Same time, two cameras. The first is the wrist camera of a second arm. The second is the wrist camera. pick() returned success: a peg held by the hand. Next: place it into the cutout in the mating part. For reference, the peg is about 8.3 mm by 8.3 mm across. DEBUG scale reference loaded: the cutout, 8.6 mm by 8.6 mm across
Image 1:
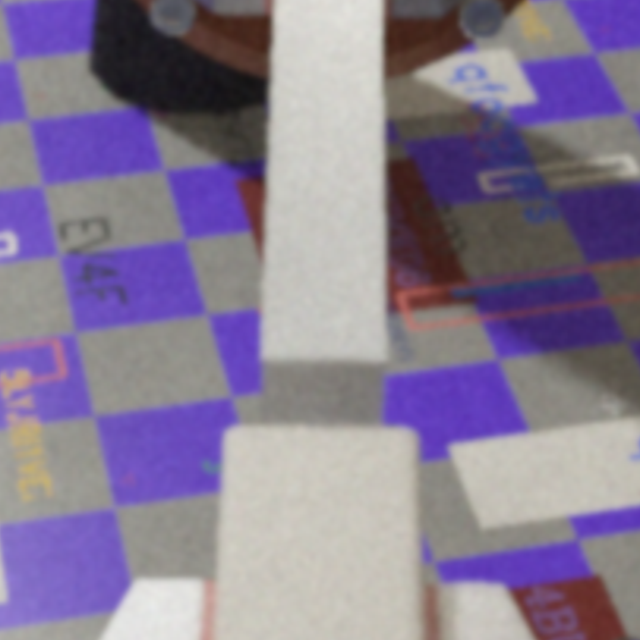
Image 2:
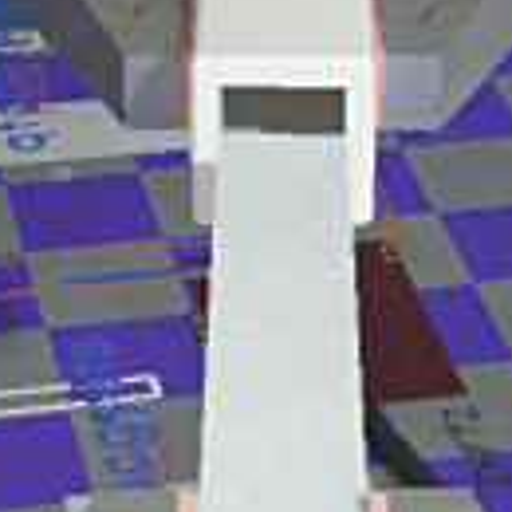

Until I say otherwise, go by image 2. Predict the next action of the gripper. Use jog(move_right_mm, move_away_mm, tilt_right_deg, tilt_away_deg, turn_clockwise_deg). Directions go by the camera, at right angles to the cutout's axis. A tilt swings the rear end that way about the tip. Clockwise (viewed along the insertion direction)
jog(0.0, 0.0, 0, 0, 0)
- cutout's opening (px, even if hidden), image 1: (321, 489)
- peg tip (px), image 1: (322, 403)
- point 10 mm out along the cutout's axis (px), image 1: (323, 383)
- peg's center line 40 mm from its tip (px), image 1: (327, 52)
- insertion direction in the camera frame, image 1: [0.00, 0.77, -0.64]
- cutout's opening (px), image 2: (282, 145)
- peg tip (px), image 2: (282, 193)
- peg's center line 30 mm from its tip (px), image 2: (283, 416)
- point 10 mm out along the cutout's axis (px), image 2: (282, 206)
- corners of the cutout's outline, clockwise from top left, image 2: (218, 85), (346, 85), (345, 203), (220, 202)
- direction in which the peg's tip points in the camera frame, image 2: [-0.03, -0.51, 0.86]
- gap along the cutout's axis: 8.0 mm
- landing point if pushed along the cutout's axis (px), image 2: (282, 145)
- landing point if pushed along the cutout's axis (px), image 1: (321, 489)
